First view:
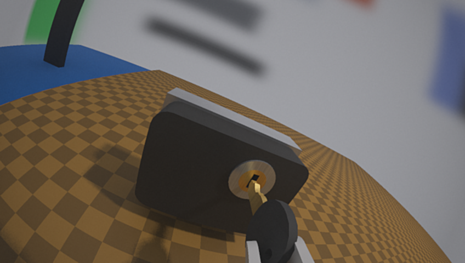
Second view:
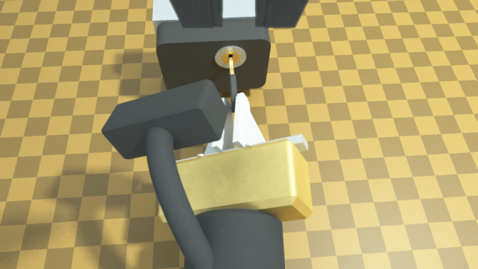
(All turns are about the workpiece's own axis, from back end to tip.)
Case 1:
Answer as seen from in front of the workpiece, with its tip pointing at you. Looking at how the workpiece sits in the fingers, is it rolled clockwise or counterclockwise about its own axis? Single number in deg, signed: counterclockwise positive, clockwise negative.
26

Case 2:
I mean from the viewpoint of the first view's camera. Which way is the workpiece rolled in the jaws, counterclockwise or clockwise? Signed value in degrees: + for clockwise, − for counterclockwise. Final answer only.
26

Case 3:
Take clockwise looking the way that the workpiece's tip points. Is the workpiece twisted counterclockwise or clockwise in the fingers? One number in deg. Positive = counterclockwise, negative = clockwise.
-26
